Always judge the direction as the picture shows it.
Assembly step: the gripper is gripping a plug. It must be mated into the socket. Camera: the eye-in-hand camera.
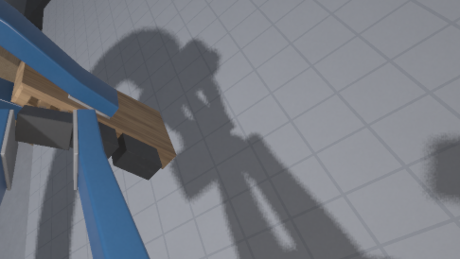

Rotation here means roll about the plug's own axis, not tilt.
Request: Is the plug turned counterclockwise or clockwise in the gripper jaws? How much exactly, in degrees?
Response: 9.1° clockwise
